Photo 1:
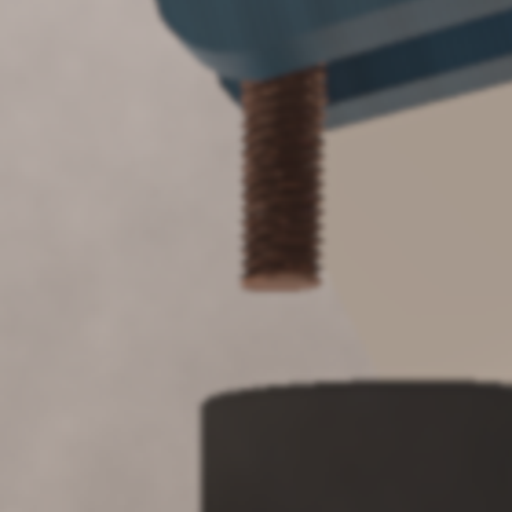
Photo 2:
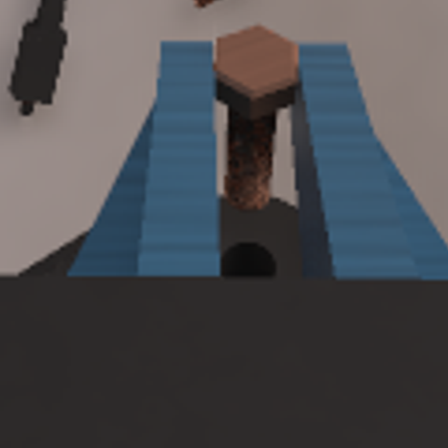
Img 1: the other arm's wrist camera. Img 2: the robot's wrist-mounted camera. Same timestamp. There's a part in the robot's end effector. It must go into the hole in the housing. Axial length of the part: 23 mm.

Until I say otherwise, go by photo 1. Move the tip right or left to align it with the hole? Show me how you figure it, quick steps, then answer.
Tip at [281, 286], hole at [367, 396]
Gap along the axis ≈ 6.6 mm
Pushed straight in, it lands at [280, 399]
Its miss has a component of 87.5 px left
Scale that way ≈ 17.62 px/mm
Offset = 87.5 / 17.62 = 5.0 mm
=> right
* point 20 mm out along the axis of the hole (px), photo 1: [372, 43]
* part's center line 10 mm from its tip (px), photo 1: [283, 113]
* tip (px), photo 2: [247, 192]
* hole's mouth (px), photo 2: [247, 267]
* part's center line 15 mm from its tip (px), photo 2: [252, 107]
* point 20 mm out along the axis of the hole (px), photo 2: [255, 160]
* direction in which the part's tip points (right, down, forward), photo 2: [0.00, 0.70, 0.71]
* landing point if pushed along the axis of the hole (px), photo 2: [244, 225]
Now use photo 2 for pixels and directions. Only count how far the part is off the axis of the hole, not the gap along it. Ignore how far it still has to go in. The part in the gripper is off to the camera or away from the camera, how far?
Away from the camera, 5.0 mm.
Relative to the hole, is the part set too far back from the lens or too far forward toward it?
Too far back from the lens, 5.0 mm.
